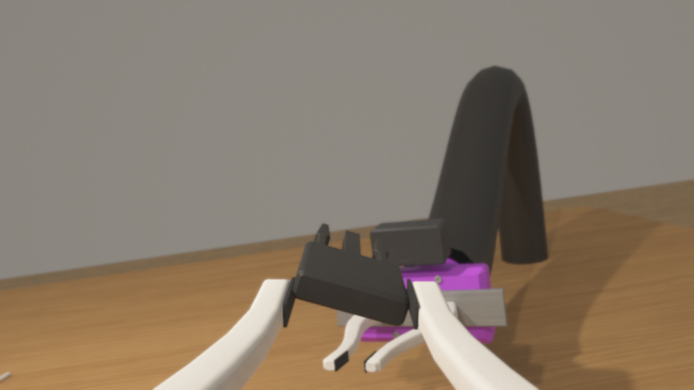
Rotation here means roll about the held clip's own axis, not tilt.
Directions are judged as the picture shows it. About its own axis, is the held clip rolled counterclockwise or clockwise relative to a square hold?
clockwise

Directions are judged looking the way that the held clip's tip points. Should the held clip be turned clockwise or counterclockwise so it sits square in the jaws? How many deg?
16 degrees counterclockwise

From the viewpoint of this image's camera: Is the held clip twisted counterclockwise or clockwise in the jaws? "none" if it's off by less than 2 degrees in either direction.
clockwise

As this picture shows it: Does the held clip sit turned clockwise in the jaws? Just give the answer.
yes
